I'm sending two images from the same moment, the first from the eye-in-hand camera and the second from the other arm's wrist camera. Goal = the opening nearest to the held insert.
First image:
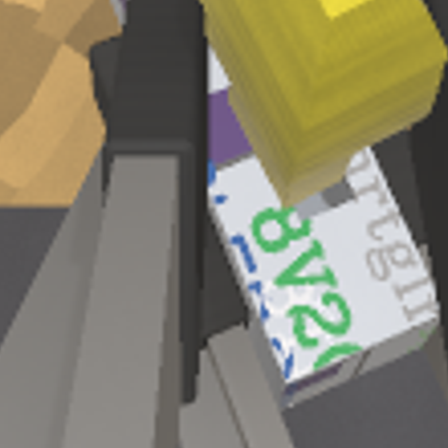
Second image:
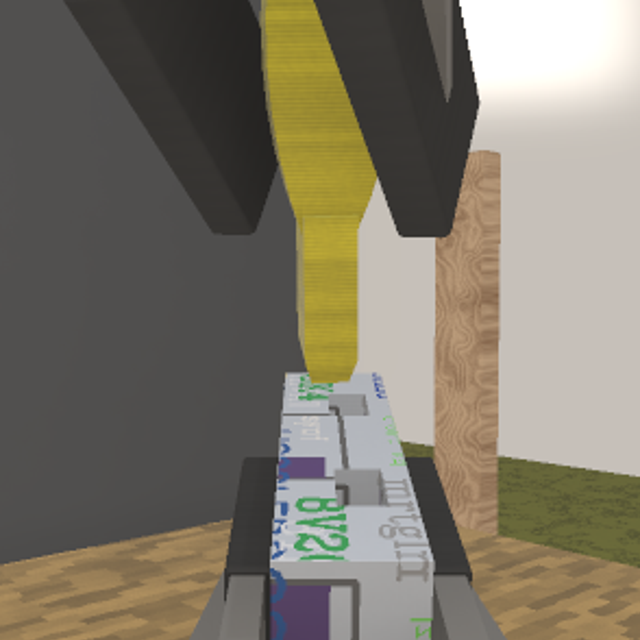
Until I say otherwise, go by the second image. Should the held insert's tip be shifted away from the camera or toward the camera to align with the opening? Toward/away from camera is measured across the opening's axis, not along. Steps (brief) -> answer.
The second image: tip at (326, 370), opening at (359, 486)
The first image: tip at (281, 146), opening at (305, 158)
Let g be the gap along the axis, d the offset away from the second image's camera, and s the offset to the right in the second image
s ≈ -4.8 mm
In the second image it looks 15.3 mm out along the axis: 0.92 g + 0.4 d + 0.01 s = 15.3
In the first image it looks 0.5 mm out along the axis: 0.27 g + 0.79 d + 0.55 s = 0.5
Solving: g = 17.6 mm, d = -2.0 mm
Answer: Away

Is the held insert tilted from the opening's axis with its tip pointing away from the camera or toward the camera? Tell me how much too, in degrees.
Away, 4 degrees

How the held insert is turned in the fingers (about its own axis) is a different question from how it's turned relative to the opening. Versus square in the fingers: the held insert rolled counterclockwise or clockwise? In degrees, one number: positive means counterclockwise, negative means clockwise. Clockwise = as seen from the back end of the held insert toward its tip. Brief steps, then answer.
Across its tip, its midline runs from (308, 371) to (344, 370)
Square in the fingers, that would run from (309, 368) to (343, 373)
So it's rolled about 28° counterclockwise
Answer: 28

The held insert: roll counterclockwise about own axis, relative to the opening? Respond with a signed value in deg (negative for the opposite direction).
5
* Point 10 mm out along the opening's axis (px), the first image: (311, 133)
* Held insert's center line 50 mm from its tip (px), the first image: (323, 9)
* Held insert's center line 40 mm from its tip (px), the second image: (324, 55)
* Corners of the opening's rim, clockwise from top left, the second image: (333, 468), (380, 468), (388, 506), (336, 505)
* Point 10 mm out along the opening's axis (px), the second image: (361, 420)
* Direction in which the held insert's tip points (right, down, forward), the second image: [0.02, 0.94, 0.34]
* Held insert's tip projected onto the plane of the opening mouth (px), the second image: (325, 492)
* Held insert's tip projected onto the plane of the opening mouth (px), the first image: (273, 189)

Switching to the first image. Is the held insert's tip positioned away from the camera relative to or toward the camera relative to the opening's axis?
Toward

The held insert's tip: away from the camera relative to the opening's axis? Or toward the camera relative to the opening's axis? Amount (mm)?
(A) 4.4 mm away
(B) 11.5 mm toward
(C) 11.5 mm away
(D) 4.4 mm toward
D

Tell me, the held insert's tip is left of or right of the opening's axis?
Left

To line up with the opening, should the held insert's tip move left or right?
Right
